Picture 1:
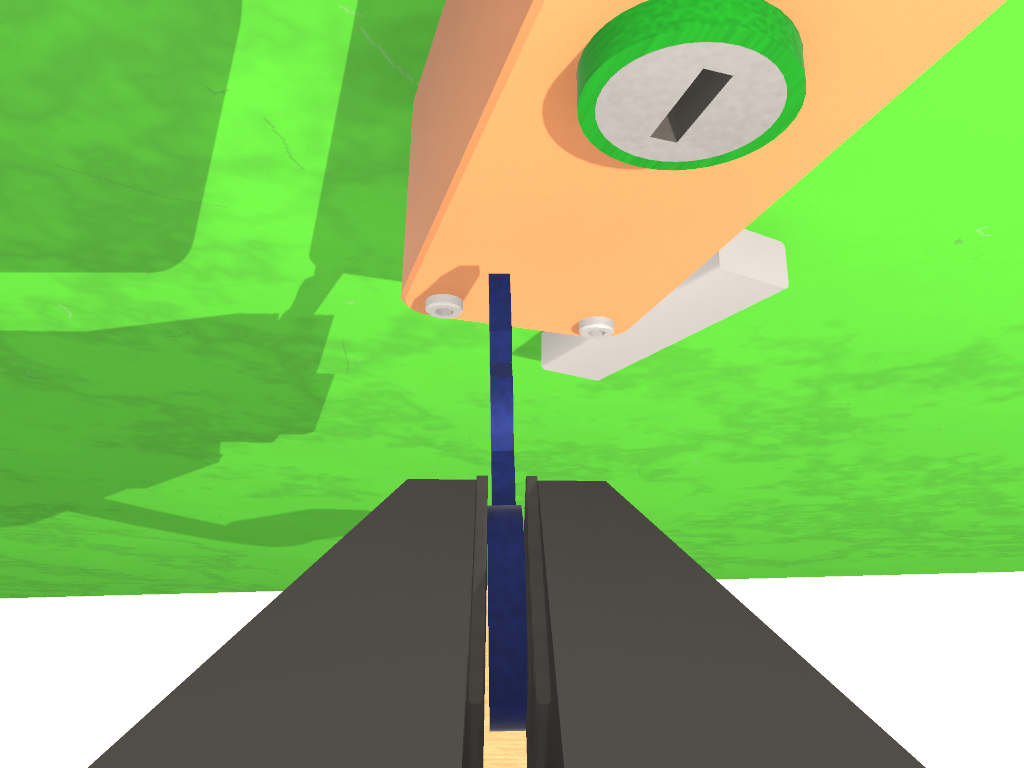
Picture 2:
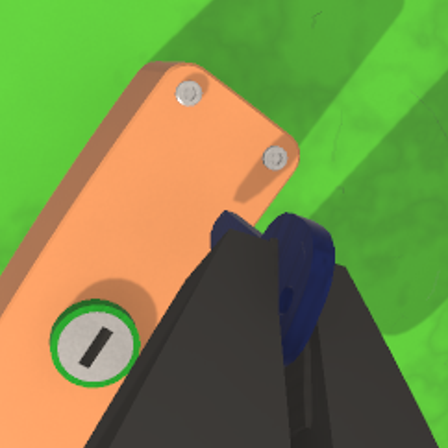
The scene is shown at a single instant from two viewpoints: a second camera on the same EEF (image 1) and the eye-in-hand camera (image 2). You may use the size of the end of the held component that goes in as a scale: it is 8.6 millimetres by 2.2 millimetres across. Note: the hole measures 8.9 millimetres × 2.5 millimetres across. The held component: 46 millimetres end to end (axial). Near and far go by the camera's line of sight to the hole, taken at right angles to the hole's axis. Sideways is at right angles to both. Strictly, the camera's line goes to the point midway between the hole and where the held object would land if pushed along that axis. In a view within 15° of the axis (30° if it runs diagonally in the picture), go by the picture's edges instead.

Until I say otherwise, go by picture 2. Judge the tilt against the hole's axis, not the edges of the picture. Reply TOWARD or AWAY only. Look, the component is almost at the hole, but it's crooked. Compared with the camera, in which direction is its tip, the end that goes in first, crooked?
AWAY

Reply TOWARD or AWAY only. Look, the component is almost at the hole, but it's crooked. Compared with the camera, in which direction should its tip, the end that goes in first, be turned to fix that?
TOWARD

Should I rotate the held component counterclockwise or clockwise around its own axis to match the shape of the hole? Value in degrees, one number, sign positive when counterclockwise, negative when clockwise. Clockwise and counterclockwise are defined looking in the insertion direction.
-16

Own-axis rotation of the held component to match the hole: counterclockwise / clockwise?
Clockwise

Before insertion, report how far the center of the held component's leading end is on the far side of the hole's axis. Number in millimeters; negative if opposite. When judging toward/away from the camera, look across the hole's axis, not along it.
-9

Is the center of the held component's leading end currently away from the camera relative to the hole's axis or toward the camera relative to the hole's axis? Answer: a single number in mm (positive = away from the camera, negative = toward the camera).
-9
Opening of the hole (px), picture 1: (689, 107)
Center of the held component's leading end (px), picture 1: (499, 278)
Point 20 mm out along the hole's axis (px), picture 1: (703, 346)
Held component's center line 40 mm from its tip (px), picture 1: (506, 665)
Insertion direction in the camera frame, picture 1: [0.01, -0.95, 0.32]
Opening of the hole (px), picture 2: (95, 347)
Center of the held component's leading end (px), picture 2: (217, 229)
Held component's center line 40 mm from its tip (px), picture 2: (292, 299)
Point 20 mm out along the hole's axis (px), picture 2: (109, 396)
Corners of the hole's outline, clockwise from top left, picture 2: (102, 326), (113, 332), (88, 368), (77, 363)
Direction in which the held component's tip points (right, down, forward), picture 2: [-0.27, -0.40, 0.88]
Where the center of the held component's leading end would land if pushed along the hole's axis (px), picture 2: (216, 228)
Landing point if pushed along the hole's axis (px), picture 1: (499, 269)
